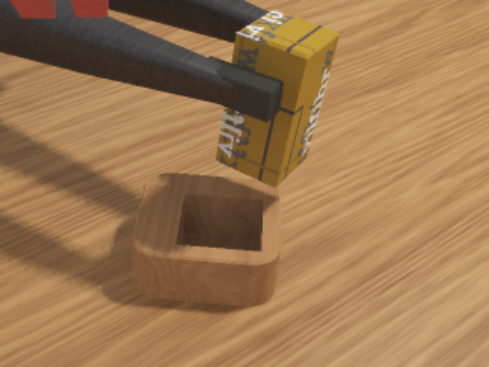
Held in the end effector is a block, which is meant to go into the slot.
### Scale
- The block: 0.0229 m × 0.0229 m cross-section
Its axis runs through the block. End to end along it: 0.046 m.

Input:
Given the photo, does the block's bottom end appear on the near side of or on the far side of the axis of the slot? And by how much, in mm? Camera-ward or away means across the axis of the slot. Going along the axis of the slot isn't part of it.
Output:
far side, 14 mm
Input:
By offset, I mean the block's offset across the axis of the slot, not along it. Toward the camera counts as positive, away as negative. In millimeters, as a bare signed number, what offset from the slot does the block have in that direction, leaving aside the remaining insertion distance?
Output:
-14
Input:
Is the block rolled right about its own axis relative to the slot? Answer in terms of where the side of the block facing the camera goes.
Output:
no
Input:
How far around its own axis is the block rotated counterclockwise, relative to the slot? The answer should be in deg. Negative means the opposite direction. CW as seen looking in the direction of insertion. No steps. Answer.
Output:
-27
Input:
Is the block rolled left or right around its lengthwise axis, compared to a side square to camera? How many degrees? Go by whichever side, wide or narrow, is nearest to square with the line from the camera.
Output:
left, 22 degrees
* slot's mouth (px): (221, 221)
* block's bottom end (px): (261, 160)
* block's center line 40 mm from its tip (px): (285, 50)
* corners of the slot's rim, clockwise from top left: (184, 193), (263, 199), (261, 251), (175, 244)
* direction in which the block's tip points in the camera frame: [-0.10, 0.74, 0.66]
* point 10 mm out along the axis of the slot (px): (222, 197)
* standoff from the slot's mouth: 16 mm
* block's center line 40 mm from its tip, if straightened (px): (273, 49)
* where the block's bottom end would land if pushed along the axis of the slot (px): (257, 199)
